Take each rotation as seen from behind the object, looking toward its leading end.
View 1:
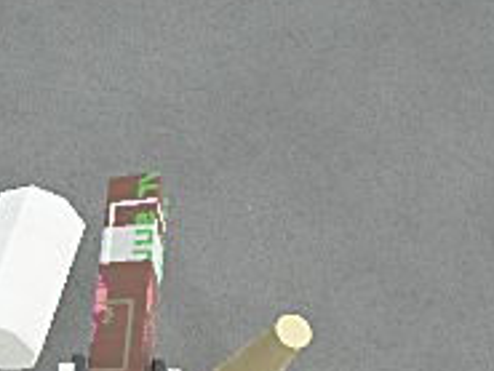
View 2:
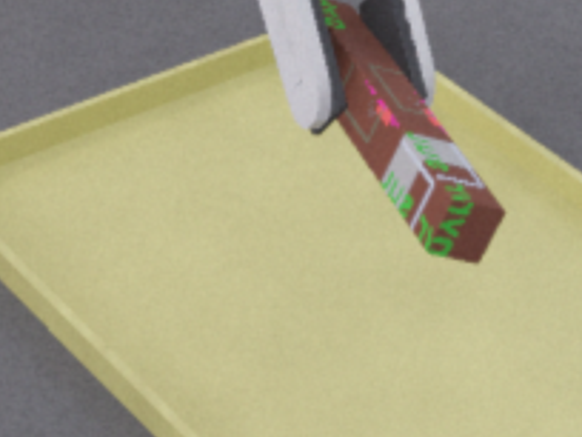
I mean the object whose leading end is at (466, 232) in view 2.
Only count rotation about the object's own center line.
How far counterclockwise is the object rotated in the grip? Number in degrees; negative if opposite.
19.4
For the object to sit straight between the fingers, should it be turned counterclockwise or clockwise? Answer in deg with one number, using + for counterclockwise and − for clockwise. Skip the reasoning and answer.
-19.4
